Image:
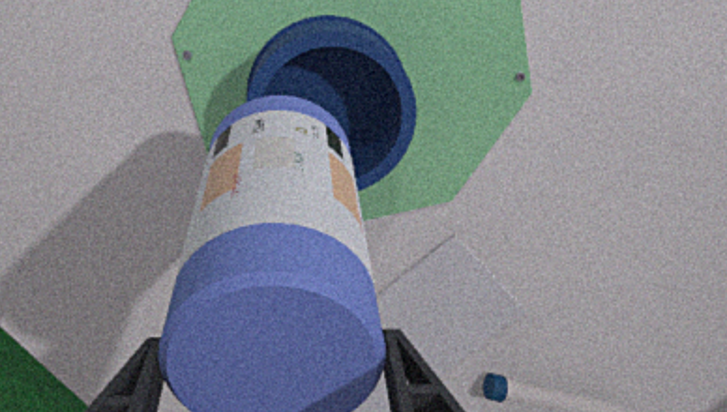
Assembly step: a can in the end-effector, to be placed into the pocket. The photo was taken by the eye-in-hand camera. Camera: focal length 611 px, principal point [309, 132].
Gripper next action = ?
Tilt the can's tail end 9° towards the camera, pivoting on its leading end. Shift the can 20 mm right and 4 mm towards the camera. Then slide it straight in.

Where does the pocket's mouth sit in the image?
[331, 117]

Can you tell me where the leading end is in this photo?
[280, 157]

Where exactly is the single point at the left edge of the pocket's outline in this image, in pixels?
[259, 121]

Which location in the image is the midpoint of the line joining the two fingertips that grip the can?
[274, 343]

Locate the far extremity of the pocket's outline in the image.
[334, 183]

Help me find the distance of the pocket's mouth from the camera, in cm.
24.5 cm

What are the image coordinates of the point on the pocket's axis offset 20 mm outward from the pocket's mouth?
[334, 132]

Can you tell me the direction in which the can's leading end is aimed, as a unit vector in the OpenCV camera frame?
[-0.03, -0.45, 0.89]

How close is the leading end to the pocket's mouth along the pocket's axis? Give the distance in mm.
Unclear at this size: about 20 to 45 mm. A closer look would settle it.

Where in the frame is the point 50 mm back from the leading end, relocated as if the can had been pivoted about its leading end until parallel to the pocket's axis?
[275, 220]

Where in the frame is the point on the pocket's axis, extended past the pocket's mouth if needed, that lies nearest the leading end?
[336, 143]

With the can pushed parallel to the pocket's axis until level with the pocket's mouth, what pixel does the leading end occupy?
[281, 129]
